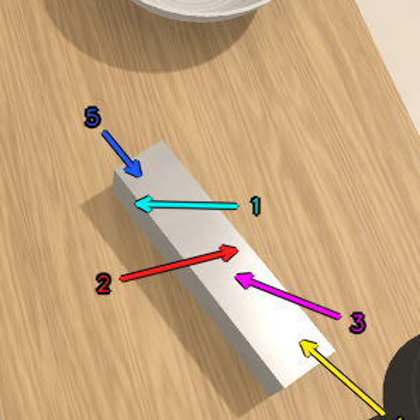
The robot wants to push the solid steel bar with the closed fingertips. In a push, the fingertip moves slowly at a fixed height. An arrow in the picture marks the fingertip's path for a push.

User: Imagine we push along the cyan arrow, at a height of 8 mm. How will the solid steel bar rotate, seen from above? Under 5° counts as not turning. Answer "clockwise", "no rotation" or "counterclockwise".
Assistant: counterclockwise
